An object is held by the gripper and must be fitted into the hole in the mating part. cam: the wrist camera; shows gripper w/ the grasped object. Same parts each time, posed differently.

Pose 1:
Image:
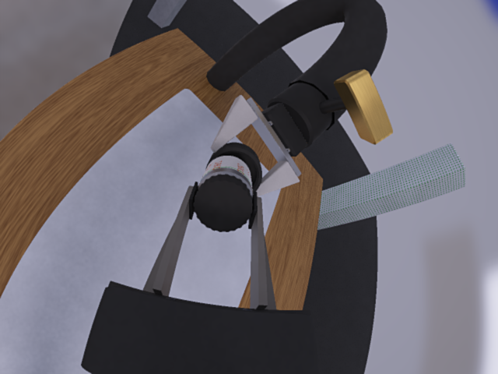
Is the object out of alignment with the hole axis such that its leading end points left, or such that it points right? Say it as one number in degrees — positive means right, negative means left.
0
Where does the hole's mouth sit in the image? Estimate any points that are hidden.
(233, 175)
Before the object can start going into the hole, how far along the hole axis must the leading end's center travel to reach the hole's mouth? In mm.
Unclear from this far: about 0 to 17 mm. A closer look would settle it.

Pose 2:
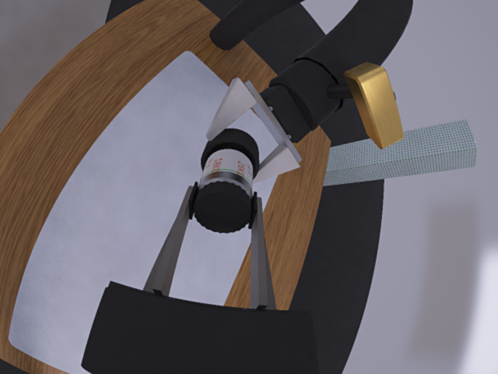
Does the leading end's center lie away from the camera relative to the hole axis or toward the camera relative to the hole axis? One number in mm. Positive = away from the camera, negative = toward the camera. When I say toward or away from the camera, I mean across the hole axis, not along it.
0.0
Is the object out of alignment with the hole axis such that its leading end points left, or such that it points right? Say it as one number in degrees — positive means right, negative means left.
0
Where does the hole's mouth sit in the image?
(229, 165)
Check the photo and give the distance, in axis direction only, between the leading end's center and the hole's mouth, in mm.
0.7

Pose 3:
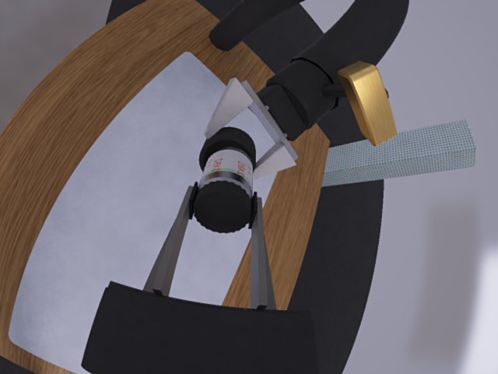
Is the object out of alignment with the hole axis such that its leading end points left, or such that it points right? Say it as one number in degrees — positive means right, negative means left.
0
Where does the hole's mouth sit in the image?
(227, 162)
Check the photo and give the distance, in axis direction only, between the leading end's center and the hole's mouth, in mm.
6.2

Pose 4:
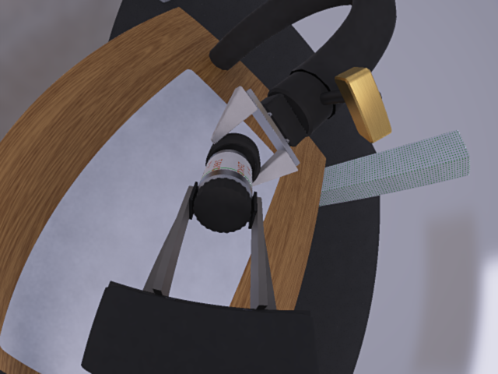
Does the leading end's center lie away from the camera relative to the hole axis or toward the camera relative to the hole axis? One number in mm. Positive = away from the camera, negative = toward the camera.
-1.3
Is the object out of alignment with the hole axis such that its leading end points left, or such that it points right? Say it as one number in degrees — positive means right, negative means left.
0
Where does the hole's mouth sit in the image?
(232, 166)
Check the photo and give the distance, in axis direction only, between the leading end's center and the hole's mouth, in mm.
11.4

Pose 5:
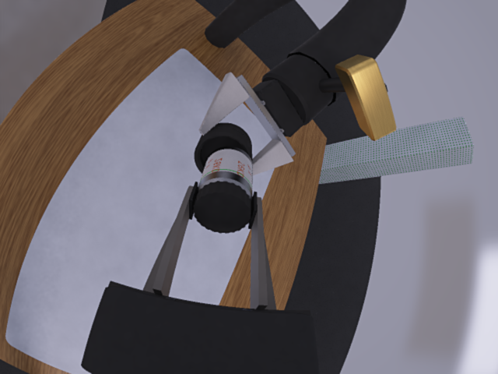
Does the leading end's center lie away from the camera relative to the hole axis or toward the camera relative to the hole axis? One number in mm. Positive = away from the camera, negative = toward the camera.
3.1
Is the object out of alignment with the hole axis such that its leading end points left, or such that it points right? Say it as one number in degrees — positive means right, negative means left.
1
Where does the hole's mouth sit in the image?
(222, 159)
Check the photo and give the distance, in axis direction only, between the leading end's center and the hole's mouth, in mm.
4.2

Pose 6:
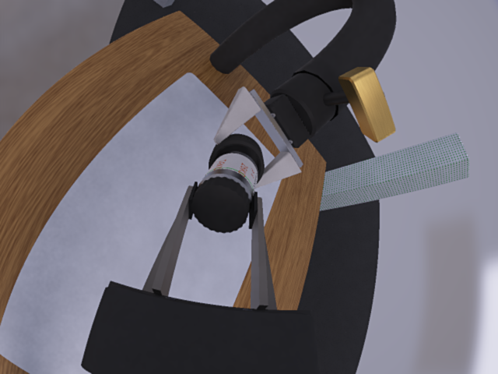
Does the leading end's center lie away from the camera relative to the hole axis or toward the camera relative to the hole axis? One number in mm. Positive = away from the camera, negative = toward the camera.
0.6
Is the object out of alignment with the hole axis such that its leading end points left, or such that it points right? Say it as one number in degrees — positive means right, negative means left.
8
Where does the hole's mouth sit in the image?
(236, 167)
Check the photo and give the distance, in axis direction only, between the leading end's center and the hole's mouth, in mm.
8.9

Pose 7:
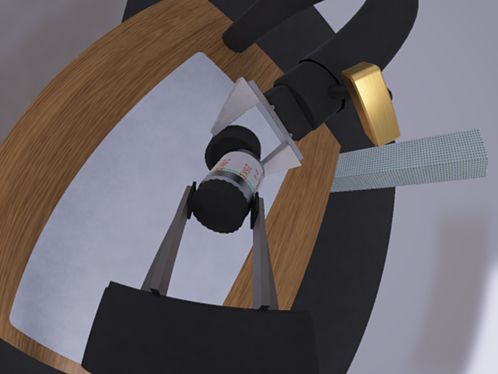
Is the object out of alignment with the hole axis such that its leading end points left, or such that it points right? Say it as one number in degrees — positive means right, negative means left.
11
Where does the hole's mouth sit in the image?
(231, 159)
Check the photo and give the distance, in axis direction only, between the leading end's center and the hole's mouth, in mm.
12.2

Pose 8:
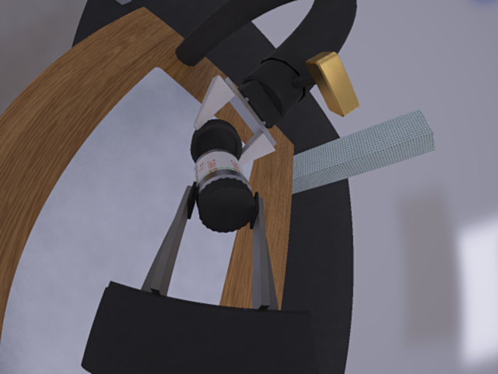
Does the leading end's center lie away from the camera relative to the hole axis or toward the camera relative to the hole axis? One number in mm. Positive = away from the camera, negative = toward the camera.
7.5
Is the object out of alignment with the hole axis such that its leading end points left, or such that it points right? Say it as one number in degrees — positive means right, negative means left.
-3
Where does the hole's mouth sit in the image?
(216, 149)
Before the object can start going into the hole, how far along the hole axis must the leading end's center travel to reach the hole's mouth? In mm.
Unclear from this far: about 24 to 47 mm. A closer look would settle it.
